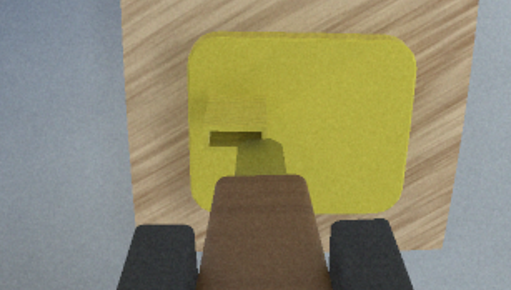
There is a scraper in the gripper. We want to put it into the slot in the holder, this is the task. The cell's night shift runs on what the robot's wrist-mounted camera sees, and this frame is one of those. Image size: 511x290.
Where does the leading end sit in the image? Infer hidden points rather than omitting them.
x=259, y=140

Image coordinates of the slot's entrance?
x=235, y=139

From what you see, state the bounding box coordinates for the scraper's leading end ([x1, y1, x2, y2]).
[249, 138, 270, 141]

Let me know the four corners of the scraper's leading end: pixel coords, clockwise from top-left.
x=249, y=139, x=270, y=138, x=270, y=141, x=249, y=141

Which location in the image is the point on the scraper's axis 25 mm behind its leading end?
x=260, y=165

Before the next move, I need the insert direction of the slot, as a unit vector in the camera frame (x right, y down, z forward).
[-0.01, -0.34, 0.94]

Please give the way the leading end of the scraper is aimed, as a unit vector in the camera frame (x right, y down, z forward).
[-0.01, -0.19, 0.98]

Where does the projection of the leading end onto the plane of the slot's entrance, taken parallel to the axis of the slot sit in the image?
x=259, y=139

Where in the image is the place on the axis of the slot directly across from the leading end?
x=235, y=140

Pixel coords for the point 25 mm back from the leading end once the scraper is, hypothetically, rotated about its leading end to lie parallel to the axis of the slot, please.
x=260, y=178

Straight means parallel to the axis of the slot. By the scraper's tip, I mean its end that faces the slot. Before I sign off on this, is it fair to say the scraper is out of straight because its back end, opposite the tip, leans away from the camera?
No

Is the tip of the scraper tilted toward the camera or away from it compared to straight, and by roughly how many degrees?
Away from the camera, 9.0°

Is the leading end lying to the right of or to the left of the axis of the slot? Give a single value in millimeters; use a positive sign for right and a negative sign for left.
7.5

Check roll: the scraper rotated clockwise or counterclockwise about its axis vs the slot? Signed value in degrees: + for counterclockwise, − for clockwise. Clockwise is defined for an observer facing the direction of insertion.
2.4
